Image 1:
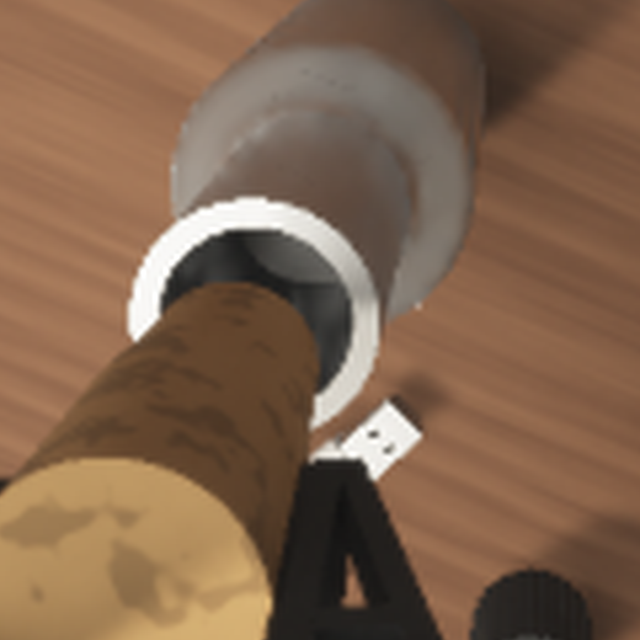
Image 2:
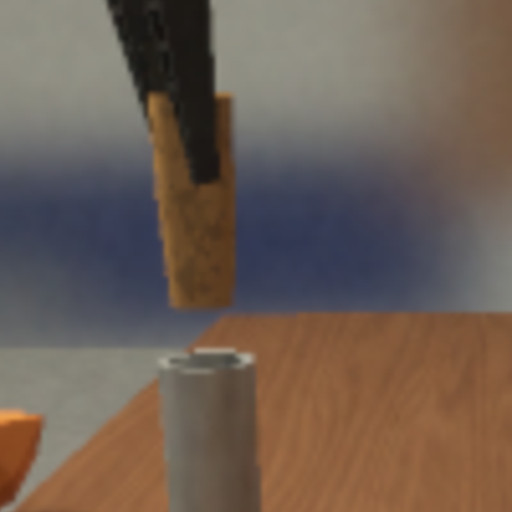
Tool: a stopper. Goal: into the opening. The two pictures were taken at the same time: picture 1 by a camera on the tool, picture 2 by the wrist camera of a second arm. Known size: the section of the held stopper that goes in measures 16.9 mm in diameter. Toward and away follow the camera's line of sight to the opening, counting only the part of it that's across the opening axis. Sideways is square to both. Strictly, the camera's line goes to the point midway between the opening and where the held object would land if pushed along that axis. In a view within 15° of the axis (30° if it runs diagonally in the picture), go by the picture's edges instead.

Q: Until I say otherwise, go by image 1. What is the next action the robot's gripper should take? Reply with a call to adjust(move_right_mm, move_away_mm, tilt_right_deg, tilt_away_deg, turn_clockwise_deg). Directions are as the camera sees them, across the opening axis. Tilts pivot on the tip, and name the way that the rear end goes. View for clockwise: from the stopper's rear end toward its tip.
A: adjust(0.0, 0.1, 0, 0, 0)
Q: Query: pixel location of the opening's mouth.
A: (255, 322)
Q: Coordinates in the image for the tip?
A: (232, 365)
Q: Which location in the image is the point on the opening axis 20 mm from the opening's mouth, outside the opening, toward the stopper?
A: (217, 396)
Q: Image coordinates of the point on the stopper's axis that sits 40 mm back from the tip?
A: (128, 576)
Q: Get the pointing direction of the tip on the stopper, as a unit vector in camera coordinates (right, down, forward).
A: [0.01, -0.19, 0.98]
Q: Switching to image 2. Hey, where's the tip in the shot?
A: (202, 304)
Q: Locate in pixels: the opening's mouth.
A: (206, 360)
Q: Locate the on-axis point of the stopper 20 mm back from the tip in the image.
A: (197, 212)
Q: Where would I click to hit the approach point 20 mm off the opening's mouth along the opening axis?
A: (200, 270)
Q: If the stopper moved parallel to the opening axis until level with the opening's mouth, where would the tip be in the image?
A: (206, 360)
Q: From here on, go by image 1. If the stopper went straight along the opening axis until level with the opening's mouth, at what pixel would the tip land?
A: (255, 321)
